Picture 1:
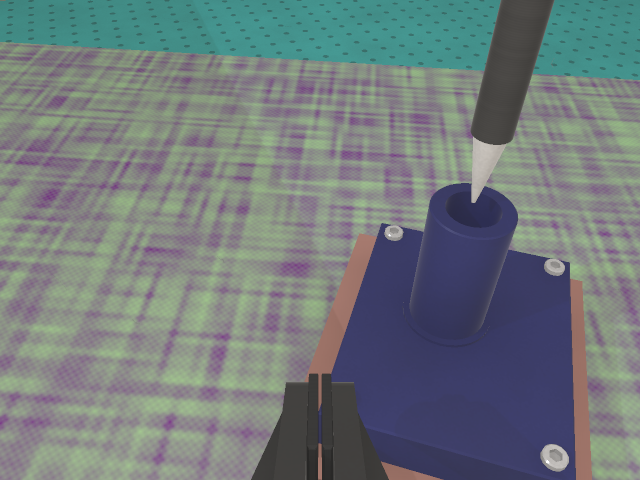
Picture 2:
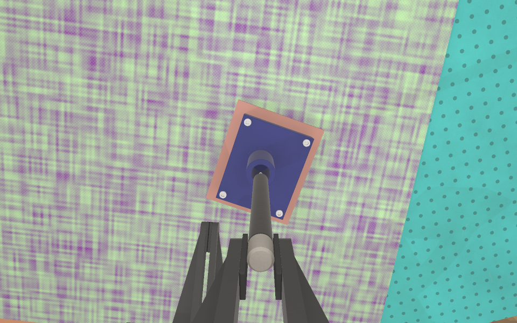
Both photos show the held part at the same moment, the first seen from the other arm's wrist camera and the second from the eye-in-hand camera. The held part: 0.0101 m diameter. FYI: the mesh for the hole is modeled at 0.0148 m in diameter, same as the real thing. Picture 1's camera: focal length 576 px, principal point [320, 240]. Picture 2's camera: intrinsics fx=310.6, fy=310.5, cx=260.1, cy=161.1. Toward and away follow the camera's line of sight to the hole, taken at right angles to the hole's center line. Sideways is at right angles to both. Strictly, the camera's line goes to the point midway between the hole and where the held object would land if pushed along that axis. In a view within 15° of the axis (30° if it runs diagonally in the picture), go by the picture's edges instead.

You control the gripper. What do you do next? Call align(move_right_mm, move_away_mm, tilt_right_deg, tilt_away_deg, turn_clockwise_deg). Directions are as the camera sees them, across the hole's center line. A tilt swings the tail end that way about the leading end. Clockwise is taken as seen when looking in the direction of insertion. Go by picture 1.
align(0.5, -1.1, 0, 0, 0)

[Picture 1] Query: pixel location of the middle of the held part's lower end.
[473, 201]

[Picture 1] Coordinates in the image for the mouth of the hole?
[473, 208]

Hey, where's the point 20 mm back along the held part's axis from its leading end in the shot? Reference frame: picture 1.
[490, 137]

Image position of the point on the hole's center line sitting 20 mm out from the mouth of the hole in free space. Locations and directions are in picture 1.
[490, 144]

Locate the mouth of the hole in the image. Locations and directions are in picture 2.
[260, 173]

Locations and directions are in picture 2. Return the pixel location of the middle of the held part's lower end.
[260, 172]

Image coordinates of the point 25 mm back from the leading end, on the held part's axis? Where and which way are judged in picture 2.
[260, 181]

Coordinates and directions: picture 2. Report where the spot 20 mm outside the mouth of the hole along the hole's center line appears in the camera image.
[260, 180]

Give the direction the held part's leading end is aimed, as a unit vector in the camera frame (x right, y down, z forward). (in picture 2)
[0.00, -0.21, 0.98]

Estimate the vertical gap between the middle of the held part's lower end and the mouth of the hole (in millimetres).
1

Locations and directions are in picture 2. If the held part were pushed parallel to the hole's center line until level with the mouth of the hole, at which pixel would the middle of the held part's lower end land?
[260, 172]

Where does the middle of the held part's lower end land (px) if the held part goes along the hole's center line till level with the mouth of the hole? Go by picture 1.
[472, 206]

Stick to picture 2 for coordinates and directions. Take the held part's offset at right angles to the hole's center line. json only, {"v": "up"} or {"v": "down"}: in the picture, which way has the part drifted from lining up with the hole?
{"v": "up"}

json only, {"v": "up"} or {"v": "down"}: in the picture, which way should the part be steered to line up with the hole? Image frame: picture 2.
{"v": "down"}

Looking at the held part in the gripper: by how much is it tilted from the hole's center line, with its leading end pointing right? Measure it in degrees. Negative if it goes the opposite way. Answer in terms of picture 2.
0
